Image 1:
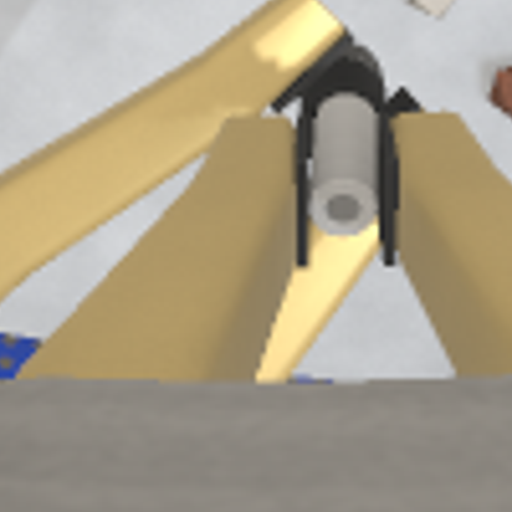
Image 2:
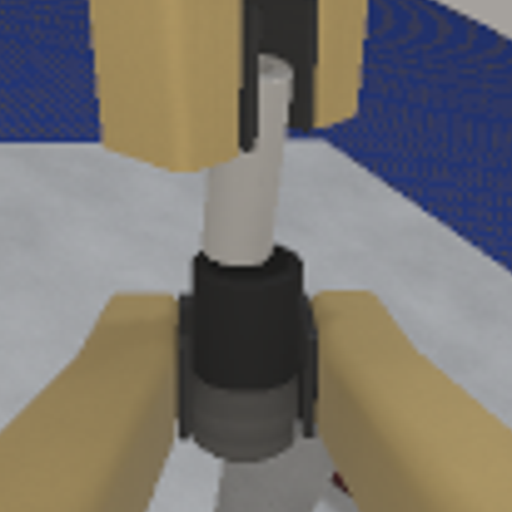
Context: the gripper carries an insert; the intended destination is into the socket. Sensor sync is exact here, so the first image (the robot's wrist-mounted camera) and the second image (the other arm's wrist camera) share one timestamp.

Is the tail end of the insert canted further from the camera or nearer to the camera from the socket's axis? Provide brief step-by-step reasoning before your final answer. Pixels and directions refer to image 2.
If it were straight, the insert would be seen about 66° from end-on
It's seen about 59° from end-on
Its tail end leans 66 - 59 = 7° nearer to the camera, so its tip points further from the camera
Answer: nearer
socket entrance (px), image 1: (345, 130)
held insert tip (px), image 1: (346, 121)
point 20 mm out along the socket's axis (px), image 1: (350, 186)
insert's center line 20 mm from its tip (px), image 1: (343, 199)
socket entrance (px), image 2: (246, 260)
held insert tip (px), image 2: (236, 247)
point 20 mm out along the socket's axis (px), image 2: (248, 88)
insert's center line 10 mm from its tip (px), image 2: (244, 169)
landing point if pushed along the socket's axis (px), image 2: (236, 256)
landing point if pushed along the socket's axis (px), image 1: (345, 118)
